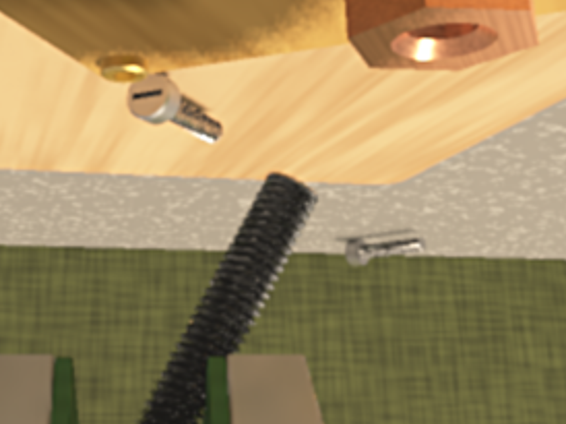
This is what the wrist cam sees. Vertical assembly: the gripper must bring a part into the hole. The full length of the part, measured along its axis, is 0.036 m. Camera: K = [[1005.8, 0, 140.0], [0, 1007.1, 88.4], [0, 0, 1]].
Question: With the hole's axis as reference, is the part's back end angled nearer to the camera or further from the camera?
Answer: nearer
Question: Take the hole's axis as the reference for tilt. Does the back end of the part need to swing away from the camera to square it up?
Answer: Yes
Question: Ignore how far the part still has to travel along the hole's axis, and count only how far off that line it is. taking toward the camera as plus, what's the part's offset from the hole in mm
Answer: -11.5 mm
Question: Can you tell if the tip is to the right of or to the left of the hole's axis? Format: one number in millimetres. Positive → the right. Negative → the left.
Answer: -15.1
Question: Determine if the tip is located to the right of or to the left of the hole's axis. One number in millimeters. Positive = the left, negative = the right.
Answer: 15.1
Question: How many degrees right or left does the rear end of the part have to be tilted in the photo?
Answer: 28° right.
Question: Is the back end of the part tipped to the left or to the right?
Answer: left
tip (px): [293, 186]
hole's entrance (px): [443, 41]
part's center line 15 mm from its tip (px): [224, 315]
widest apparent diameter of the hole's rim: 75 px
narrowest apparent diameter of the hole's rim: 24 px
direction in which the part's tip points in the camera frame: [0.50, -0.81, 0.32]
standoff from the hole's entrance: 10.3 mm
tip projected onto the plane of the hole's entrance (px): [288, 90]
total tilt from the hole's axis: 30°
